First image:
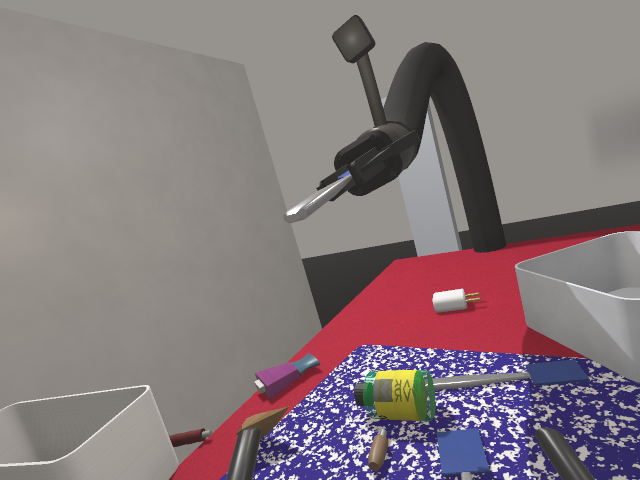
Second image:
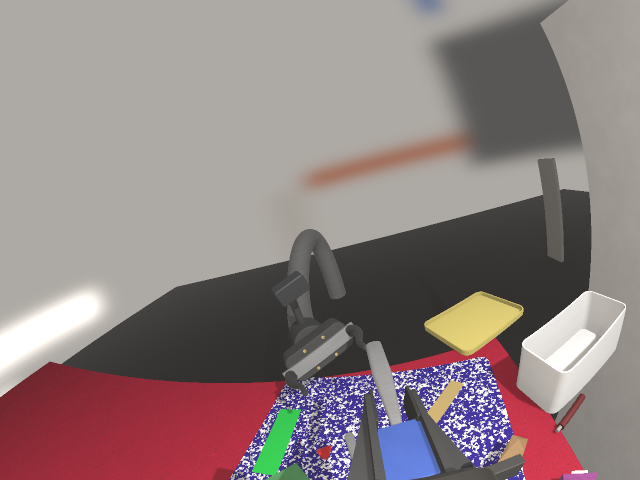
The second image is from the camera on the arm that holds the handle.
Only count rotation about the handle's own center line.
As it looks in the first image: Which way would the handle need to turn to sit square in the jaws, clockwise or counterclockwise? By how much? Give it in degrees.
counterclockwise, 13°

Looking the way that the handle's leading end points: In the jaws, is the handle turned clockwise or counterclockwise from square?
counterclockwise

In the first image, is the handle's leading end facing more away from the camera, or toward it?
toward

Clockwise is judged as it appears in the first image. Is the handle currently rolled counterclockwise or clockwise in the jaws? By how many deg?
clockwise, 13°
